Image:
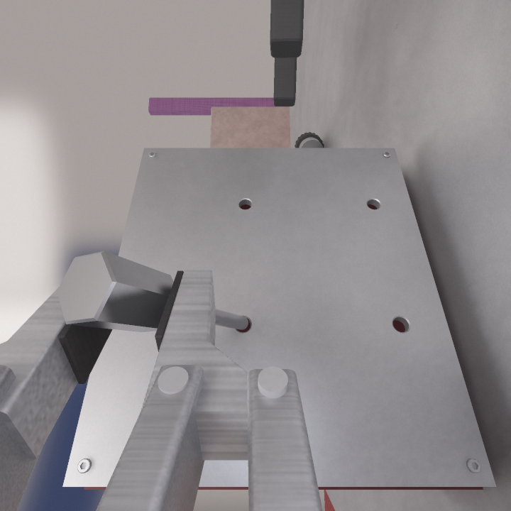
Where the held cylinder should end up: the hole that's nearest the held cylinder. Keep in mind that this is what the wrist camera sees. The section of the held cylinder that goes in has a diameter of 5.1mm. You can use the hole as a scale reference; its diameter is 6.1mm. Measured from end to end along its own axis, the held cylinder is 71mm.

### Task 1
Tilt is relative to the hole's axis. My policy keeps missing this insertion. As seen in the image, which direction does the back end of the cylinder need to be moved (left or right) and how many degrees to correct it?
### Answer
Right, 24 degrees
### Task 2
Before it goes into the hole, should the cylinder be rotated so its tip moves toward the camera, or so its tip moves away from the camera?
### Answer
It should be rotated so its tip moves toward the camera.
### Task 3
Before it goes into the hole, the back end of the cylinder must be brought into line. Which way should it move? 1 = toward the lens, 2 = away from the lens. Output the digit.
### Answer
2
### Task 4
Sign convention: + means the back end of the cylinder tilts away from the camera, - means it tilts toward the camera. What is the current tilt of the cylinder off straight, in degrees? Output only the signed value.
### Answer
-10
